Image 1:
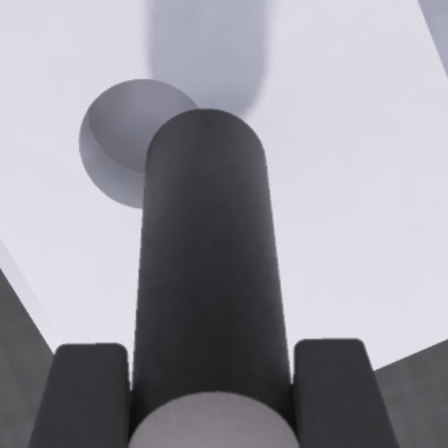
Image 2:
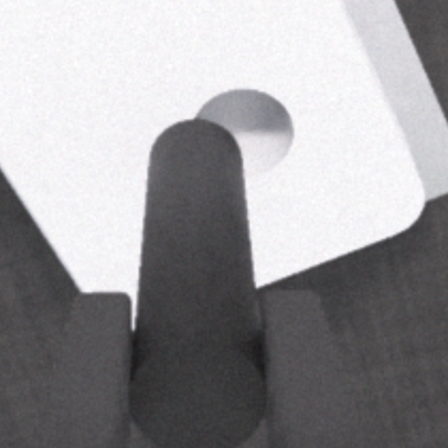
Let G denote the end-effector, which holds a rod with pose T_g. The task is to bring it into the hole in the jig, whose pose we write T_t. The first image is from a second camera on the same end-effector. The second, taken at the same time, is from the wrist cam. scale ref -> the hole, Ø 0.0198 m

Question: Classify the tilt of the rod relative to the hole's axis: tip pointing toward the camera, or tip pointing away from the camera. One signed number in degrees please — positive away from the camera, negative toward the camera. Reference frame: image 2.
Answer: 6.7

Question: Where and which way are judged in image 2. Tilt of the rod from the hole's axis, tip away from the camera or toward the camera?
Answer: away

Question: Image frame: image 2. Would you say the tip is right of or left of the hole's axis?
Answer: left
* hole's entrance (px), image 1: (145, 145)
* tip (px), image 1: (206, 166)
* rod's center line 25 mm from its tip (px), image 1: (208, 249)
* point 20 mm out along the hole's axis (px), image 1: (138, 189)
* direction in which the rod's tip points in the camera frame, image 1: [-0.06, -0.61, 0.79]
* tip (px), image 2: (195, 162)
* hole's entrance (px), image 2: (242, 134)
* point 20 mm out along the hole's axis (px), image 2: (248, 191)
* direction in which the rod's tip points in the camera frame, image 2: [0.01, -0.34, 0.94]
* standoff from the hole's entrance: 10 mm
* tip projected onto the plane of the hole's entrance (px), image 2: (194, 134)
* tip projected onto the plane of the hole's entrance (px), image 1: (206, 145)
